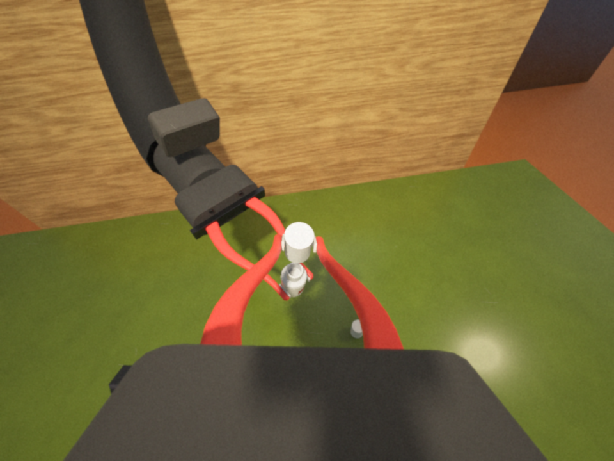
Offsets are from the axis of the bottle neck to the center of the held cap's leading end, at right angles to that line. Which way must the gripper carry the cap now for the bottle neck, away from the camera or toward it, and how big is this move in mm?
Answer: Toward the camera, 3.2 mm.
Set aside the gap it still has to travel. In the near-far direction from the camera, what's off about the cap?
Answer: It's too far from the camera.
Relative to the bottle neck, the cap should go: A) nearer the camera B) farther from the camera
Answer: A
